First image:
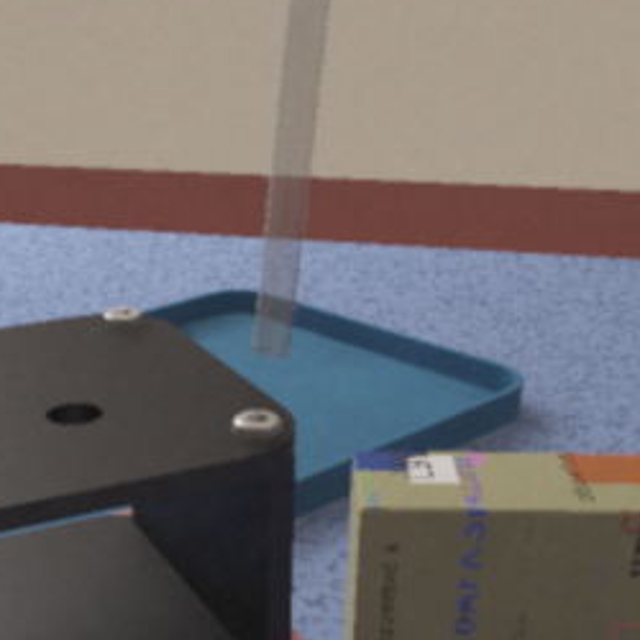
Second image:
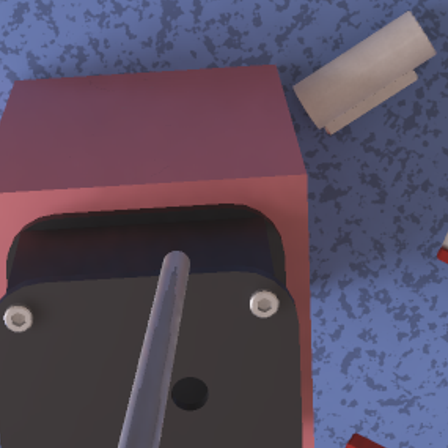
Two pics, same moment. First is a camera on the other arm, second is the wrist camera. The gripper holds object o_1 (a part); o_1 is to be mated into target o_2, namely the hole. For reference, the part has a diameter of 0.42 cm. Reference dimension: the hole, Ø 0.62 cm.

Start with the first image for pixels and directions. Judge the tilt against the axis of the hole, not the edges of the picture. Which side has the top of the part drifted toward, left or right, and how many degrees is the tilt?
Right, 5.9°
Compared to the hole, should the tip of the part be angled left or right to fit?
Right.
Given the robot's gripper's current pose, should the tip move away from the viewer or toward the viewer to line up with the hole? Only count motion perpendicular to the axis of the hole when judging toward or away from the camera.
Toward
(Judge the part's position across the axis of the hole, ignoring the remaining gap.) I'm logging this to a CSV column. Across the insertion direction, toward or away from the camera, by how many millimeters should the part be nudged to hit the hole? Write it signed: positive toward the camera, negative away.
10
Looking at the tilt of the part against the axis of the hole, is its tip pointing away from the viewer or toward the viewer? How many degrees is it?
5.6° toward
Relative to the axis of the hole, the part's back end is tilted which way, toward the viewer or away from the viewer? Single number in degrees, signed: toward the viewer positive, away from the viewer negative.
-5.6
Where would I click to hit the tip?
(271, 353)
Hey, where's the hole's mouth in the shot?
(74, 413)
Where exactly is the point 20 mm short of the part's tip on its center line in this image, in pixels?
(291, 169)
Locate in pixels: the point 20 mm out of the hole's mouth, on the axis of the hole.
(60, 225)
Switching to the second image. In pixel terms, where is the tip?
(176, 264)
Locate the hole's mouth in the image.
(190, 394)
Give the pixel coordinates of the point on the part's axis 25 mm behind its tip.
(167, 307)
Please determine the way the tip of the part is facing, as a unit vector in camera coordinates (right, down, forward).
[0.06, -0.27, 0.96]
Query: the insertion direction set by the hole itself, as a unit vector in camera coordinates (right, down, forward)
[0.00, -0.40, 0.92]
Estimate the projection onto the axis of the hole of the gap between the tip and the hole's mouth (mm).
3
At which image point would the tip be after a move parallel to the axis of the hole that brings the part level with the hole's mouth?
(176, 257)
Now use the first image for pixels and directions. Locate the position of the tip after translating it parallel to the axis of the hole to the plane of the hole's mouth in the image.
(270, 375)
